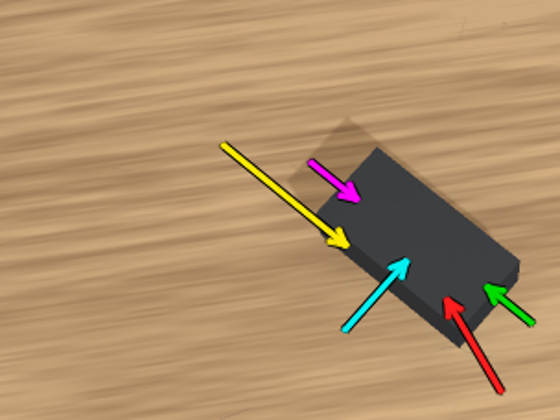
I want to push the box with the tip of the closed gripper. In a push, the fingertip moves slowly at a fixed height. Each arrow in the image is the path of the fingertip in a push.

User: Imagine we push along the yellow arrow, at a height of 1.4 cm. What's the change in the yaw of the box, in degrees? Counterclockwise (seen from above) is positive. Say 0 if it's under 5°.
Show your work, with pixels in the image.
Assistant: The push goes from [223, 145] to [345, 244].
In the image, it goes mostly right.
The center of mass is at [418, 247].
The push's line passes below the center of mass.
Pushing right, below the center of mass, turns it counterclockwise.
Answer: 9
